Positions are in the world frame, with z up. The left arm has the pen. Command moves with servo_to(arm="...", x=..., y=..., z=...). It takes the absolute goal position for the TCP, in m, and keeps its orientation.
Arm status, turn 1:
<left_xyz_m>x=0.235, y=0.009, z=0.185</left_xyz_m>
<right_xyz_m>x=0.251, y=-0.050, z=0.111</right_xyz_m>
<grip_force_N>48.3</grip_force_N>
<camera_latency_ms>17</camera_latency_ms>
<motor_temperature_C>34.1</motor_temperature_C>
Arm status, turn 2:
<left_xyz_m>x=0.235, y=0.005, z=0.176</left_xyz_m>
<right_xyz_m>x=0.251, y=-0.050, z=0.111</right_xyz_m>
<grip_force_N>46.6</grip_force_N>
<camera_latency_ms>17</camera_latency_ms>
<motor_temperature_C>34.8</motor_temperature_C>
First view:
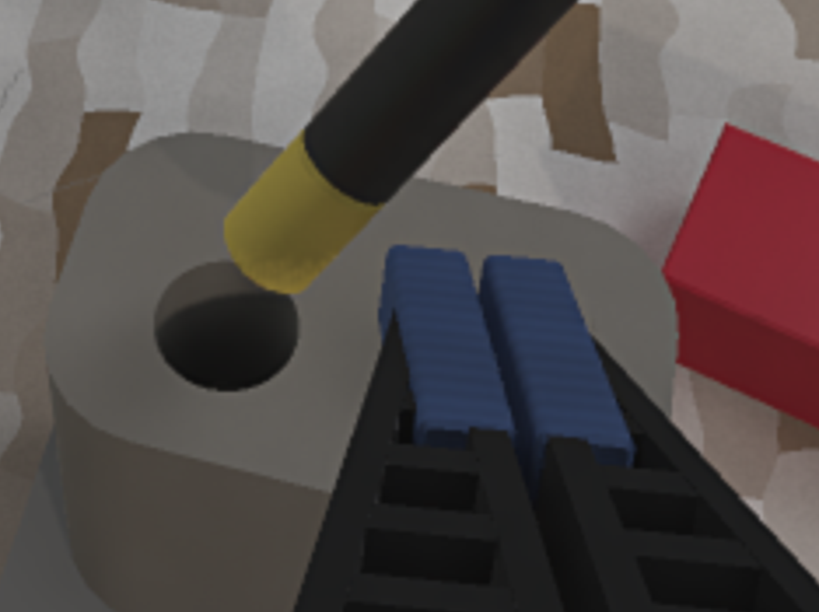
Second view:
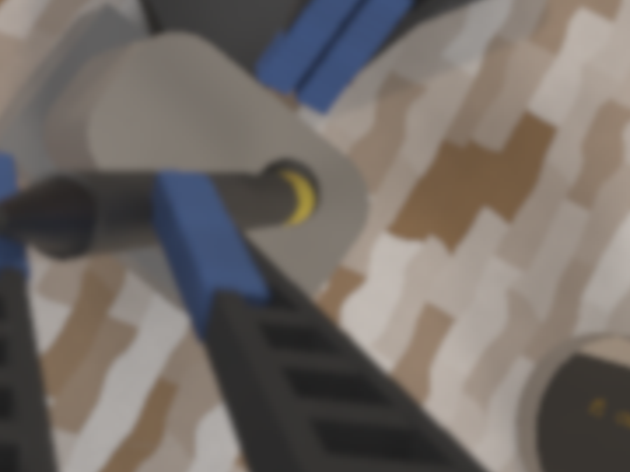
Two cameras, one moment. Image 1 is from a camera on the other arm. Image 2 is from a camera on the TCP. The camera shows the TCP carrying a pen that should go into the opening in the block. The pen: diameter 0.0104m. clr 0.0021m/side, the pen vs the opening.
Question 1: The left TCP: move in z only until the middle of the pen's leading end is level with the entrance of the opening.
servo_to(arm="left", x=0.235, y=0.005, z=0.167)

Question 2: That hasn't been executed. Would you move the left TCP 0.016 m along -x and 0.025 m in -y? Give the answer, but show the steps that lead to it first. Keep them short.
Now at x=0.235, y=0.005, z=0.176
Move by x=-0.016, y=-0.025, z=0.000
x: 0.235 - 0.016 = 0.219
y: 0.005 - 0.025 = -0.020
z: 0.176 + 0.000 = 0.176
So: servo_to(arm="left", x=0.219, y=-0.020, z=0.176)
